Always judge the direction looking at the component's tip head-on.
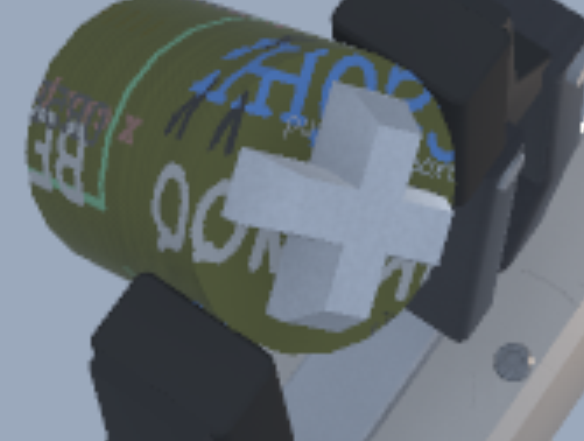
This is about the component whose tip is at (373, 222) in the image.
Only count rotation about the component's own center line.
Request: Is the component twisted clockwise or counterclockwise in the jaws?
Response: counterclockwise
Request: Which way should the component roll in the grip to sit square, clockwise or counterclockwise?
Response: clockwise
